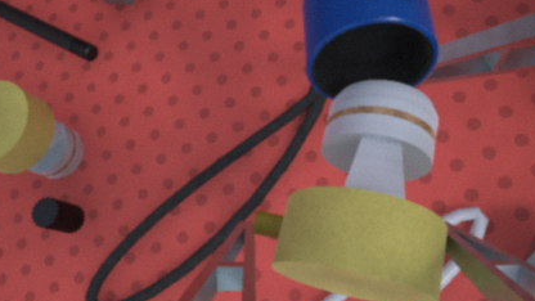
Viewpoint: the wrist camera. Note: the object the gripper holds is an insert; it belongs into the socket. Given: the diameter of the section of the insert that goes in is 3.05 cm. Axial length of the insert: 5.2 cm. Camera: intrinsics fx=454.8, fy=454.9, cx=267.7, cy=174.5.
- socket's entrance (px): [371, 67]
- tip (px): [384, 107]
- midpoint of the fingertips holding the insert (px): [343, 228]
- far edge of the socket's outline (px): [376, 98]
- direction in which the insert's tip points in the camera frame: [0.24, -0.91, 0.34]
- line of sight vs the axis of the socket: 51.9°
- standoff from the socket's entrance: 5.2 mm
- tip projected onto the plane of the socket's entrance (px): [381, 92]
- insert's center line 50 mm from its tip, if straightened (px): [410, 279]
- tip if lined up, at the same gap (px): [373, 82]
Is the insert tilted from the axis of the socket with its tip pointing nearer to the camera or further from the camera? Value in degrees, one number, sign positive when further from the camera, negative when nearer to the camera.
-1.0
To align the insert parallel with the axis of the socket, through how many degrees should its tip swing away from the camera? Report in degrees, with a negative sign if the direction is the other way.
1.0
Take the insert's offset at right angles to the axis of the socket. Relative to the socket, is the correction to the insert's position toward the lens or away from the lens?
Toward the lens
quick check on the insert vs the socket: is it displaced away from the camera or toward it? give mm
away from the camera, 12.8 mm
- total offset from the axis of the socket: 12.9 mm
